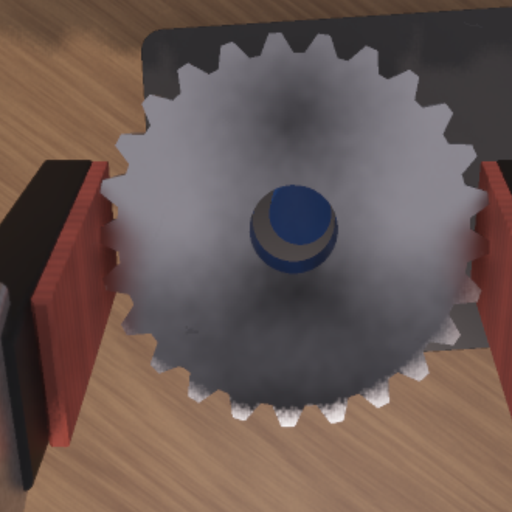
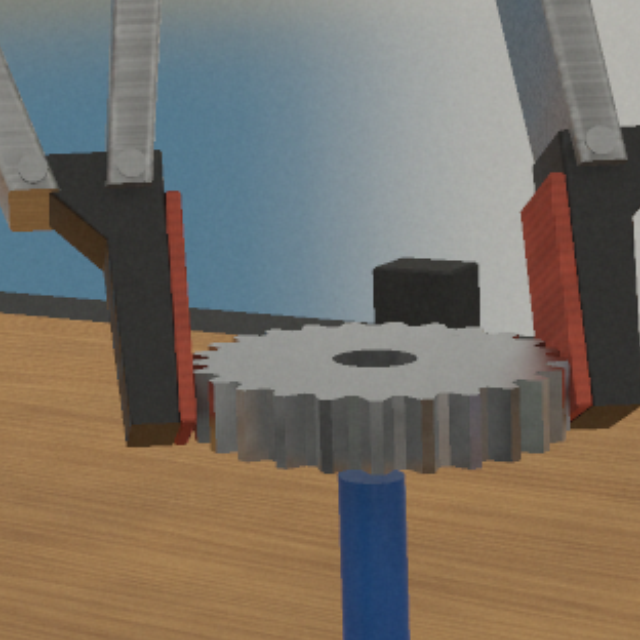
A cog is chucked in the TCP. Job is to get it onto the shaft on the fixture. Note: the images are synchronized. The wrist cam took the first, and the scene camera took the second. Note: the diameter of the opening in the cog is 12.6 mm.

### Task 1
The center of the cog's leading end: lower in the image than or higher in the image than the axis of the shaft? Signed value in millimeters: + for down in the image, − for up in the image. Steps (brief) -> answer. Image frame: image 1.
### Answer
Leading end at (293, 220), shaft at (300, 213)
Gap along the axis ≈ 7.4 mm
Pushed straight on, it lands at (293, 214)
Its miss has a component of 1.1 px down in the image
Scale that way ≈ 6.2 px/mm
Offset = 1.1 / 6.2 = 0.2 mm
Final answer: +0.2
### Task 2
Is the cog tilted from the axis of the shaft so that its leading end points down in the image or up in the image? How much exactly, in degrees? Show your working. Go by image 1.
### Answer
Leading end at (293, 220)
10 mm back along its center line: (293, 228)
If it were straight, that would be at (293, 228)
The difference has a component of 0.0 px down in the image
At about 7.02 px/mm, that's 0.0 / 7.02 = 0.0 mm
Its rear end leans asin(0.0 / 10) = 0° that way
Final answer: 0°
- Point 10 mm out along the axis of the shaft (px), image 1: (300, 221)
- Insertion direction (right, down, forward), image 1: [0.00, 0.01, 1.00]
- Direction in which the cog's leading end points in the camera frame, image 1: [0.00, 0.01, 1.00]
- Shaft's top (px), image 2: (371, 475)
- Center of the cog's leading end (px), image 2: (376, 427)
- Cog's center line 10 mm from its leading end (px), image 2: (374, 362)
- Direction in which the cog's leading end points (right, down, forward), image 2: [0.06, 0.99, 0.12]
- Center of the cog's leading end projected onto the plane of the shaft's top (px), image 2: (378, 474)
